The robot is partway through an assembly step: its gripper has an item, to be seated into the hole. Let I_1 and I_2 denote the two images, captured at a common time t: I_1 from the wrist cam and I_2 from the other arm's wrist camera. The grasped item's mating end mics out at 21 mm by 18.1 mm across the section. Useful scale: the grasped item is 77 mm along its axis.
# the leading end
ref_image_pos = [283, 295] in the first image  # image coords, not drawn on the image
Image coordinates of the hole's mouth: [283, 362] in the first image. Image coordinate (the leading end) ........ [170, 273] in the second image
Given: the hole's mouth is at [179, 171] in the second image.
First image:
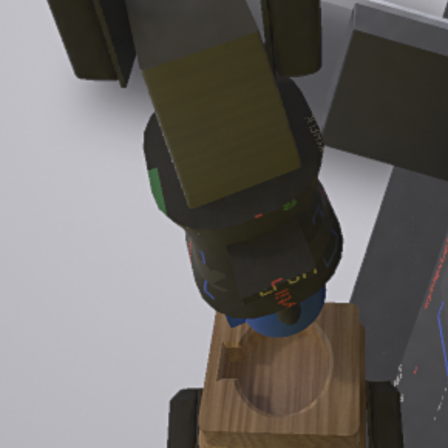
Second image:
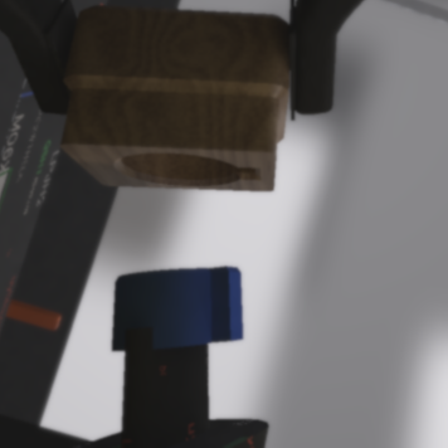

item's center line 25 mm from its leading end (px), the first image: [260, 227]
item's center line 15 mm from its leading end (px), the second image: [169, 373]
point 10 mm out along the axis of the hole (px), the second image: [172, 231]
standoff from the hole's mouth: 15.8 mm
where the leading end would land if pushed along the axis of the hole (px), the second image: [181, 180]
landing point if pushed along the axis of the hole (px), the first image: [288, 330]

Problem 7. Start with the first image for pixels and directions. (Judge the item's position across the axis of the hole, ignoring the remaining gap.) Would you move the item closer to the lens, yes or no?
Yes

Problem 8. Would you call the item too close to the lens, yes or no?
No

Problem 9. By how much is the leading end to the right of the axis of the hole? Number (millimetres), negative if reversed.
+2.2

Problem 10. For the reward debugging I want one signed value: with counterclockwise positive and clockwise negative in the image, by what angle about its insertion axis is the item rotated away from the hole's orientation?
22°

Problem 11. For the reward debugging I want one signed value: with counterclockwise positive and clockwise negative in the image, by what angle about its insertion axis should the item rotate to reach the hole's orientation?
-22°

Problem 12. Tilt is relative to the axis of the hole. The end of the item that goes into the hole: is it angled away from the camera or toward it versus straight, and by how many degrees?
Toward the camera, 2°

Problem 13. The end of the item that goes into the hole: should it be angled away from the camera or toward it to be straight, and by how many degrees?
Away from the camera, 2°

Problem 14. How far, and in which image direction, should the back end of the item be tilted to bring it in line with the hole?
6° to the right

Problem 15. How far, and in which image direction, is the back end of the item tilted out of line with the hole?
6° to the left

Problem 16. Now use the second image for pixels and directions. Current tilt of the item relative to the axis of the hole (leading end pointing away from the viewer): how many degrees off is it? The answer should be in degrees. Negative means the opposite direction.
0

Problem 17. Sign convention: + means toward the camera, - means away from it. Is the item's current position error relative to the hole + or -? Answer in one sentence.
The error is -.
